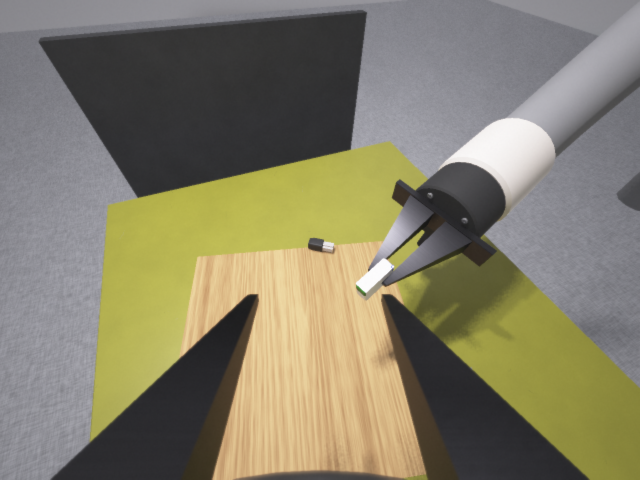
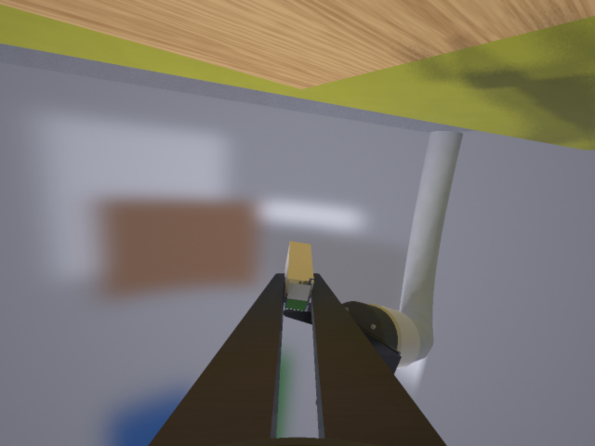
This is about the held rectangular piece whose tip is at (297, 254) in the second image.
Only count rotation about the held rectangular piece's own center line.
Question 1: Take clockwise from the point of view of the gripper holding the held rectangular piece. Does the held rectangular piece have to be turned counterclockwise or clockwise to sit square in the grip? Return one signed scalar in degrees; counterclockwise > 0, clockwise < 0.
10
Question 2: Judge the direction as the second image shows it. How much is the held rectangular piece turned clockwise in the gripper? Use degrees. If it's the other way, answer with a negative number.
10
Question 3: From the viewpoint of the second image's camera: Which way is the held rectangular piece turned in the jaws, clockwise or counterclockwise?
Clockwise
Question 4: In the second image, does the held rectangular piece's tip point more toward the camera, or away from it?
Away
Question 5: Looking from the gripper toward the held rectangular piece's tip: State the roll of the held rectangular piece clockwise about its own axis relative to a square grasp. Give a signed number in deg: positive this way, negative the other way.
10
